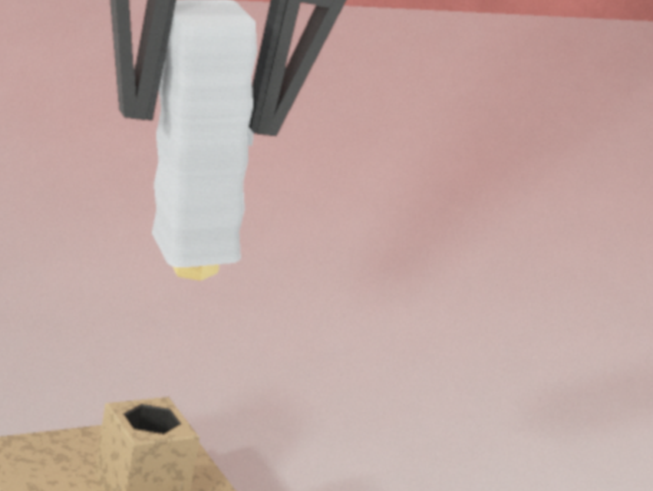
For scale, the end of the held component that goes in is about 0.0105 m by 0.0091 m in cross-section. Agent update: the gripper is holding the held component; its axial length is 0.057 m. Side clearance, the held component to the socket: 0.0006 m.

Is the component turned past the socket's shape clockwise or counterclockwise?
clockwise
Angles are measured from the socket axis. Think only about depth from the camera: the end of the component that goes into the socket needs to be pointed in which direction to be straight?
Toward the camera
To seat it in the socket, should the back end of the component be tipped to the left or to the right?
right
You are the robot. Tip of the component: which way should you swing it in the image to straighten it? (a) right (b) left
b
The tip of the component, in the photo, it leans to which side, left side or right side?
right
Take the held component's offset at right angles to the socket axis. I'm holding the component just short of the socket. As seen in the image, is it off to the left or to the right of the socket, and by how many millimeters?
To the right, 3.5 mm
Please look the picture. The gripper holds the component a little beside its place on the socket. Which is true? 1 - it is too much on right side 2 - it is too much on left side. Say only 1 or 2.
1
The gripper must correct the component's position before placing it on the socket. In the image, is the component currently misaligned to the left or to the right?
To the right
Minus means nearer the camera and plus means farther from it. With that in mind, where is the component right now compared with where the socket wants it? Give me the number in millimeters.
+12.6 mm
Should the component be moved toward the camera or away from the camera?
toward the camera
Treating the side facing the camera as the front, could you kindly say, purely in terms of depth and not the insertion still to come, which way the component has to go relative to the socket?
Toward the front
